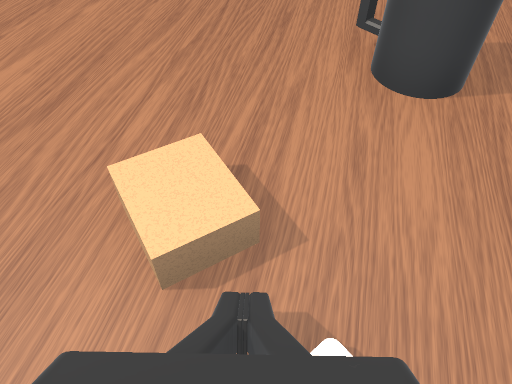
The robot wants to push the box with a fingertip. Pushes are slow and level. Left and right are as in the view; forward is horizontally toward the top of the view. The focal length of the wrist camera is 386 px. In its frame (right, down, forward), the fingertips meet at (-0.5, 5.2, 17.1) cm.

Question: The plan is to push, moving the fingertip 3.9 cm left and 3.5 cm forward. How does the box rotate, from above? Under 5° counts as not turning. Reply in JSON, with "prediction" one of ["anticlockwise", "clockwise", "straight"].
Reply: {"prediction": "clockwise"}

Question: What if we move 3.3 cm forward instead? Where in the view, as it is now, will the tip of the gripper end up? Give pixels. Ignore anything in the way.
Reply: (246, 247)

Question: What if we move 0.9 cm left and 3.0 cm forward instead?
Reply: (227, 253)

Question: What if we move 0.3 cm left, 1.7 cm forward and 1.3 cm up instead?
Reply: (238, 260)
